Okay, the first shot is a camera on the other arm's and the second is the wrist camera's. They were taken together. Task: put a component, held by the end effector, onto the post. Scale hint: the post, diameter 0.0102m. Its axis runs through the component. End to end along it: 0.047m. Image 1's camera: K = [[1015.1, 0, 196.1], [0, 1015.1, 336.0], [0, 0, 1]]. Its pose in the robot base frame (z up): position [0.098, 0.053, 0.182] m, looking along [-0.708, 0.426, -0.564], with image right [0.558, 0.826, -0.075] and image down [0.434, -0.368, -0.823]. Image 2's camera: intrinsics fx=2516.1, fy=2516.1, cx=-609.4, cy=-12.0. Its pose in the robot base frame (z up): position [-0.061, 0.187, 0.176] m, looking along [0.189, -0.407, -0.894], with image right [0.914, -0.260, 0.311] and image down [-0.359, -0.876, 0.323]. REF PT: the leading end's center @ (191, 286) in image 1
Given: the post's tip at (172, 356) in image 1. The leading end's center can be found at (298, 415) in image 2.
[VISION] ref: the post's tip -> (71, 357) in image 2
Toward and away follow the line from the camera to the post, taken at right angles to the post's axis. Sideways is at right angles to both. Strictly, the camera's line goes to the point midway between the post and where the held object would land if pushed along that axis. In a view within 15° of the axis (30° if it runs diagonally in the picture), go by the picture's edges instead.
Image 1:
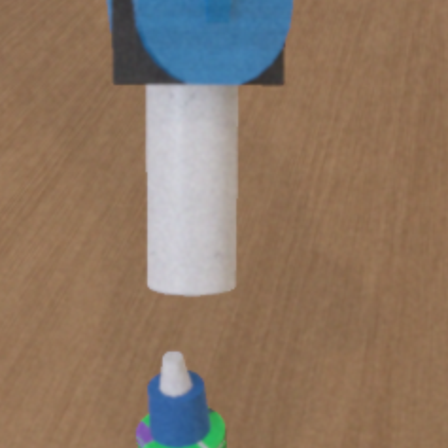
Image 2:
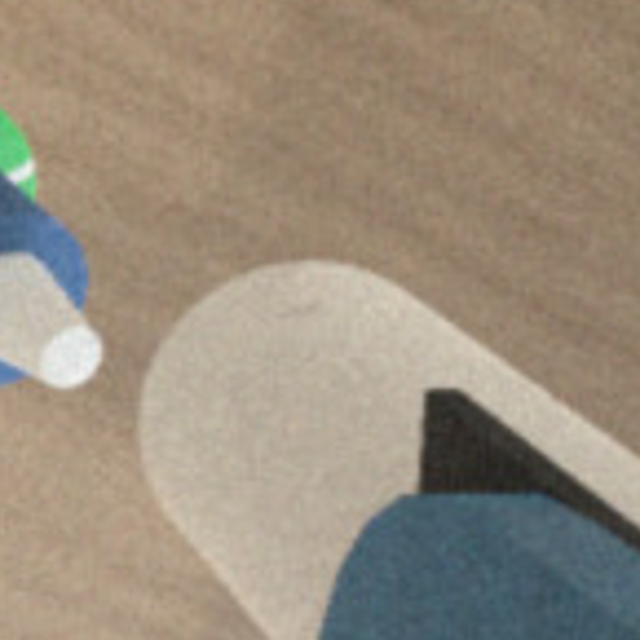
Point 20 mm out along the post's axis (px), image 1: (160, 246)
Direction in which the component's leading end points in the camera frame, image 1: [0.00, 0.97, 0.24]
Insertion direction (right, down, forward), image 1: [0.08, 0.82, 0.56]
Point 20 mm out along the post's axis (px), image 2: (357, 592)
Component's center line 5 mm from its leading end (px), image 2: (343, 458)
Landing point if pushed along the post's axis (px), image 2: (115, 278)
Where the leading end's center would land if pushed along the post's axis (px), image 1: (198, 357)

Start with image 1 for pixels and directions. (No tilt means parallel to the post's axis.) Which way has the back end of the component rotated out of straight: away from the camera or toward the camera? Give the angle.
Away from the camera, 20°

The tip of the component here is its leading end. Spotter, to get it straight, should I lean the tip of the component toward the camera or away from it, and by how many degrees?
Away from the camera, 20°

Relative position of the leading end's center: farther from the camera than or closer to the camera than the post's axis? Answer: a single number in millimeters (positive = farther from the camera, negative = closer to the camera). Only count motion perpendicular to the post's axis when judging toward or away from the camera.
-1

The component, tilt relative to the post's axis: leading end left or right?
Left

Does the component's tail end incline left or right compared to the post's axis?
Right

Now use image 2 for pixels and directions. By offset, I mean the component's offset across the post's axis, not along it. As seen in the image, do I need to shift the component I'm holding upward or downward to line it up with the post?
downward

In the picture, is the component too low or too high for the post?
It's too high in the picture.
